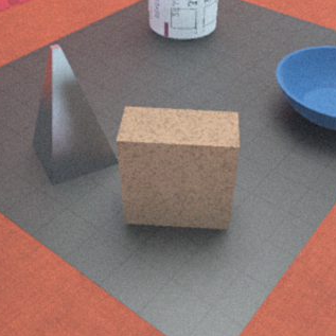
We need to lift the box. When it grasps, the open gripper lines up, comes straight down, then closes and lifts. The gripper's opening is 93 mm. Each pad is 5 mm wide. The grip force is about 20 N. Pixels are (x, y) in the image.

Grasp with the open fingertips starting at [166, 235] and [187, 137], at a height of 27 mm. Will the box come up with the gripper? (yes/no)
yes
